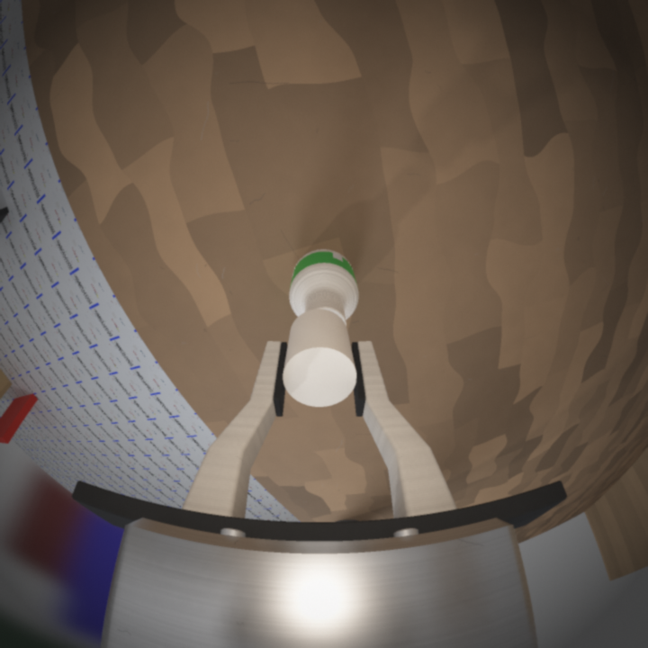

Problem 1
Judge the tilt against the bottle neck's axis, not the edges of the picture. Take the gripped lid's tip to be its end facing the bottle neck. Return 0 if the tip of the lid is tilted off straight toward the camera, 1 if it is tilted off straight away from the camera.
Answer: 1
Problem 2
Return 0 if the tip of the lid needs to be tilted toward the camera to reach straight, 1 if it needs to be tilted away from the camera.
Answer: 0
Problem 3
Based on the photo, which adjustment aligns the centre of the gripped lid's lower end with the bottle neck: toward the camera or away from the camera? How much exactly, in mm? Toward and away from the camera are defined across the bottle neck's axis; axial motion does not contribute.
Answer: Away, 3.8 mm
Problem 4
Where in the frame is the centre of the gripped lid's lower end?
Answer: [318, 335]
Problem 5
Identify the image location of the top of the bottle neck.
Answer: [325, 326]
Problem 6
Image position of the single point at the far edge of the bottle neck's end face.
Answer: [325, 343]
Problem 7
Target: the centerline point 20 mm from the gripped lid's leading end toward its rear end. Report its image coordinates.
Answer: [319, 360]
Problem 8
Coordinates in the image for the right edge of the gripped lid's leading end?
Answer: [347, 334]
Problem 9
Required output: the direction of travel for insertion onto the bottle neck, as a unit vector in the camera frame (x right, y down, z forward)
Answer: [0.00, -0.55, 0.84]
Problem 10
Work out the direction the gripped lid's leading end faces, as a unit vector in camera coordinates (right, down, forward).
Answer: [-0.01, -0.43, 0.90]
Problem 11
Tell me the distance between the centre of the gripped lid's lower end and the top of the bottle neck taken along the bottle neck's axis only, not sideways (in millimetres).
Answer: 12.4 mm
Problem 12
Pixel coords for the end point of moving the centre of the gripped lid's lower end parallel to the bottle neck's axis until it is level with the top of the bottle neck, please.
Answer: [318, 319]
